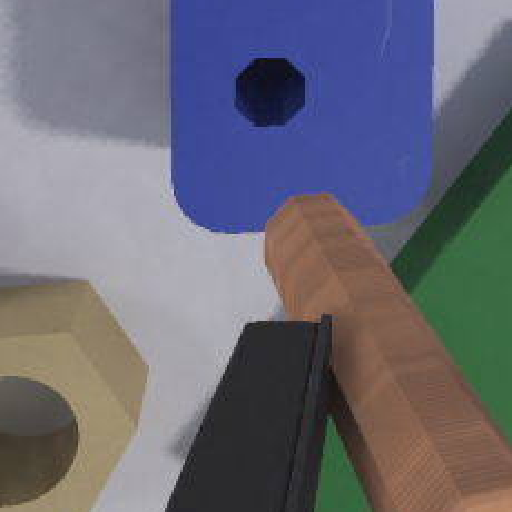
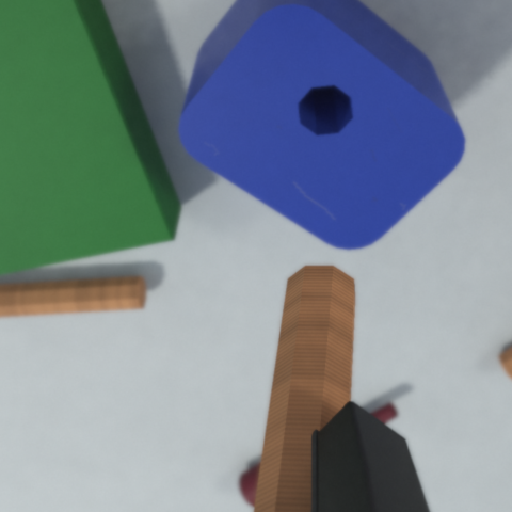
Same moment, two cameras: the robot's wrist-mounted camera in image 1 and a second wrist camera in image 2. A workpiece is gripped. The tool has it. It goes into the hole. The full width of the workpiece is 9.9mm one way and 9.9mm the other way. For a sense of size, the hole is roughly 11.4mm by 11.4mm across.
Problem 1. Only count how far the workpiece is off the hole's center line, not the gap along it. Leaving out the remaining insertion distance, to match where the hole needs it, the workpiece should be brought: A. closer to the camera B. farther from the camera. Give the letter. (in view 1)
A
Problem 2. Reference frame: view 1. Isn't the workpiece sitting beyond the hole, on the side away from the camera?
Yes
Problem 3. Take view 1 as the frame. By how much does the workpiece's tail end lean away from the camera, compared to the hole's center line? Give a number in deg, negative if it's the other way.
1
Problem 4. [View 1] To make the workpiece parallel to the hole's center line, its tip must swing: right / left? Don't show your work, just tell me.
Right
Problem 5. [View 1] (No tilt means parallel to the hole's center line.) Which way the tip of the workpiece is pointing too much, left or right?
It points too much to the left.
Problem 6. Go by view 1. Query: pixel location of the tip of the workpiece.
(308, 236)
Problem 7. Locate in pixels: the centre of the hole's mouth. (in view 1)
(270, 92)
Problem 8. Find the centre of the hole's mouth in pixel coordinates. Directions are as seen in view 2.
(325, 110)
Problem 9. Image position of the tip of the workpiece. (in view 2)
(322, 286)
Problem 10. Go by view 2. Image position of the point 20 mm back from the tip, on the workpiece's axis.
(310, 405)
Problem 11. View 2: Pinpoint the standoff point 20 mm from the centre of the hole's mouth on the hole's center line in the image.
(331, 159)
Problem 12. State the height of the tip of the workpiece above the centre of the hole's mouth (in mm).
53.8 mm
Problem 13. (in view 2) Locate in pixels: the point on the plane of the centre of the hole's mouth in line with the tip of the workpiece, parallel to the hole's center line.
(309, 119)
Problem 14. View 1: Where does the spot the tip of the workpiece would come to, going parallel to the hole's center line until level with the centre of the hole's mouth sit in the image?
(292, 99)
